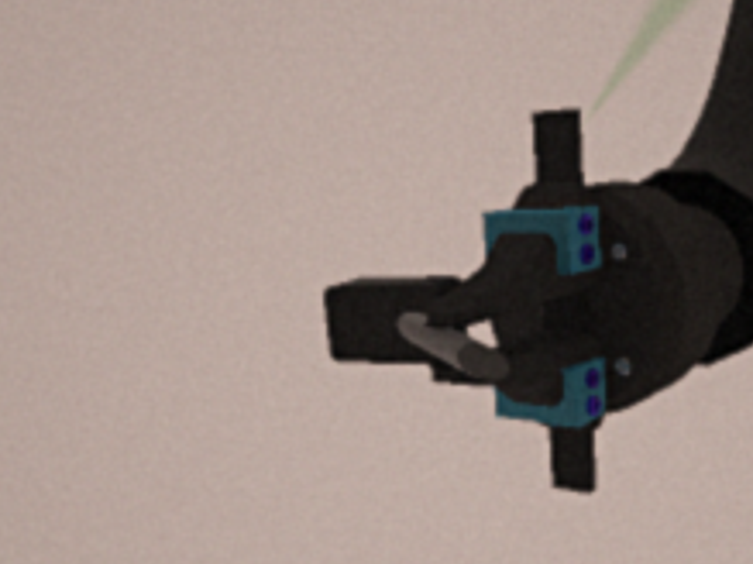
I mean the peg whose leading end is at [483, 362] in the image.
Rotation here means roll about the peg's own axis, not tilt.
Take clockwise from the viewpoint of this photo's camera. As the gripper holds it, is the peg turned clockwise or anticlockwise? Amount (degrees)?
30° clockwise

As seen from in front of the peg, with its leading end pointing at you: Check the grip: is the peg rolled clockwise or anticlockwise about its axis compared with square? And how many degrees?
30° clockwise
